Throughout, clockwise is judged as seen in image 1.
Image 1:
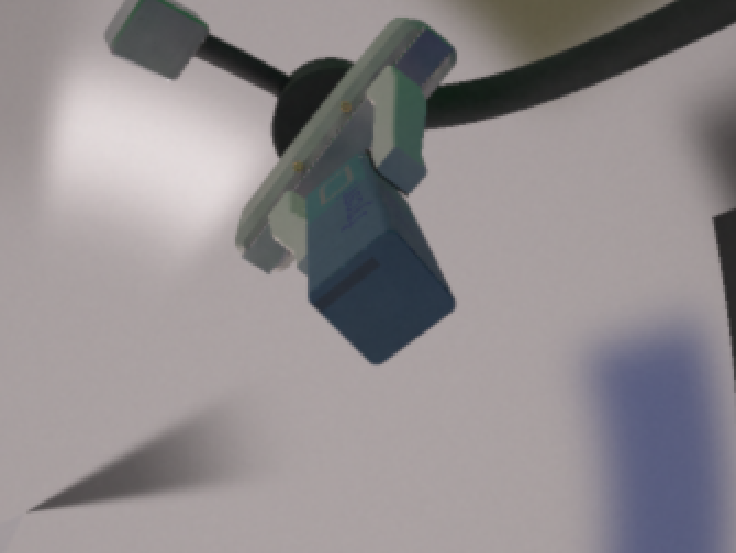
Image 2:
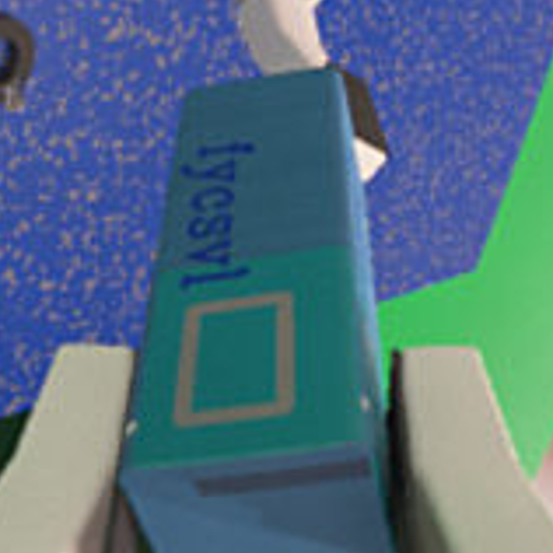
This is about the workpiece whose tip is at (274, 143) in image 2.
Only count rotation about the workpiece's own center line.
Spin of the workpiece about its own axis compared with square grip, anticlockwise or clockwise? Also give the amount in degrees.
clockwise, 11°
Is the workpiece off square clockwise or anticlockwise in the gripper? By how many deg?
clockwise, 11°
